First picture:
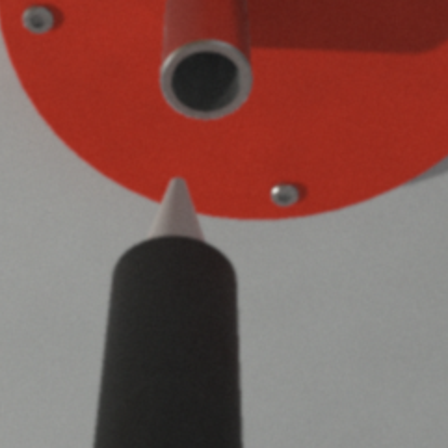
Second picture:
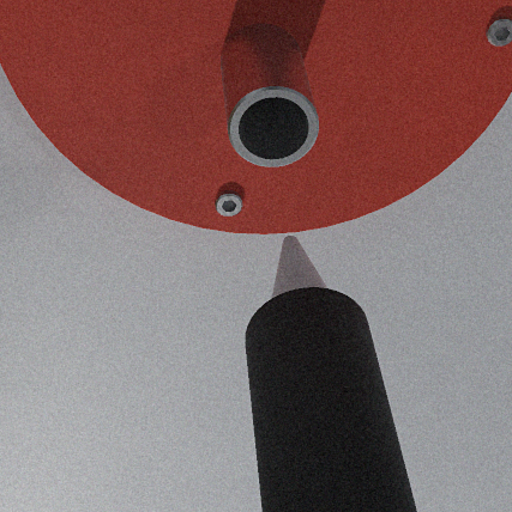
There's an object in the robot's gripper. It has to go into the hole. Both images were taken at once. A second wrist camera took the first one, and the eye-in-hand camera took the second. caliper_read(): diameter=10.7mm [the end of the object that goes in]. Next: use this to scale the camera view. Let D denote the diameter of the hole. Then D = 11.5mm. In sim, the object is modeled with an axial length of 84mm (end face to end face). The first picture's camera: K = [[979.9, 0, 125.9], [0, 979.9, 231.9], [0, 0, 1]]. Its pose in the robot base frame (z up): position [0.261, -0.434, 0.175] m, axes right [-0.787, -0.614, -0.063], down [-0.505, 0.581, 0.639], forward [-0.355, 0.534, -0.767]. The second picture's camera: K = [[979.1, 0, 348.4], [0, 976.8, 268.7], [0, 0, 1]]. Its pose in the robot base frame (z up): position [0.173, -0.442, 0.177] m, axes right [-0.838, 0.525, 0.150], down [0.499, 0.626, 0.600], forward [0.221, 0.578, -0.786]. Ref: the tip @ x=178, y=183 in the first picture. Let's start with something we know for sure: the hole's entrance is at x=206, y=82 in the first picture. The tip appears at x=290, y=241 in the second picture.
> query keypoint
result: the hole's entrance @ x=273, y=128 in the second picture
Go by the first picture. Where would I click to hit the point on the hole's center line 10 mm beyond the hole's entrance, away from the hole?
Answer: x=206, y=116
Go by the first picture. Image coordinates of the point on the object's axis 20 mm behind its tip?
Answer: x=174, y=278
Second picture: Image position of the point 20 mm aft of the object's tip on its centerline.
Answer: x=306, y=331
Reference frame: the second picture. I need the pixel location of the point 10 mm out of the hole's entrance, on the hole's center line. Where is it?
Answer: x=279, y=160
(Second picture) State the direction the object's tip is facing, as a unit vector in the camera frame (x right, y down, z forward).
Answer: [-0.15, -0.60, 0.79]
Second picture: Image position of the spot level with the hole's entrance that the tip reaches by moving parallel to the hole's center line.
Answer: x=274, y=150
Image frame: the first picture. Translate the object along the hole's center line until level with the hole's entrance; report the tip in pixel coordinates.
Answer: x=181, y=88
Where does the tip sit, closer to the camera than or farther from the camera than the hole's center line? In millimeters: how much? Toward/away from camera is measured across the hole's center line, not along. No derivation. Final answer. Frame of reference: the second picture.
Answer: 4.1 mm farther
